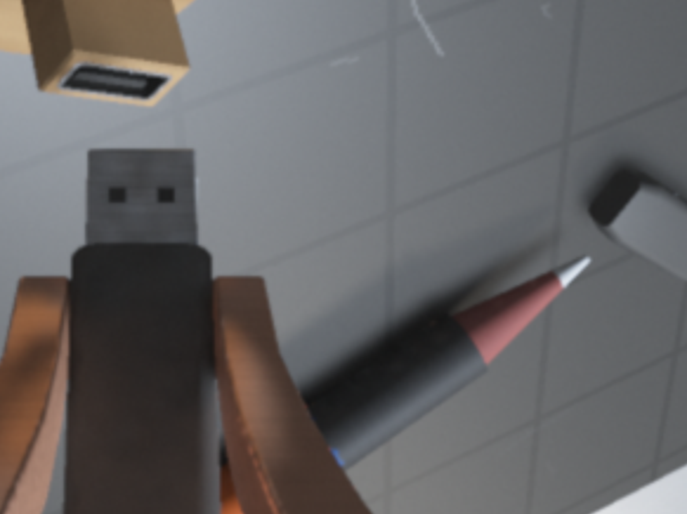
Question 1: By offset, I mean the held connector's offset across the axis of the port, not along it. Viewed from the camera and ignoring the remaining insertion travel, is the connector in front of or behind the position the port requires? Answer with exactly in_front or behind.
in_front

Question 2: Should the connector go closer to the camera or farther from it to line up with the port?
Farther

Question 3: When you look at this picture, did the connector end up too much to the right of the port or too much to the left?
right

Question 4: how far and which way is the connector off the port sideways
1 mm right

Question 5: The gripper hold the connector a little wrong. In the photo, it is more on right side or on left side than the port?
Right side

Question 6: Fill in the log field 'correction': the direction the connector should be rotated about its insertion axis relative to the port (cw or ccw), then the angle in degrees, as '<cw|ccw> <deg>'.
cw 32

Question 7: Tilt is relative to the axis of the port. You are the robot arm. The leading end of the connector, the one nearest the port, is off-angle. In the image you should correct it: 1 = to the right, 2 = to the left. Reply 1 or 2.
2
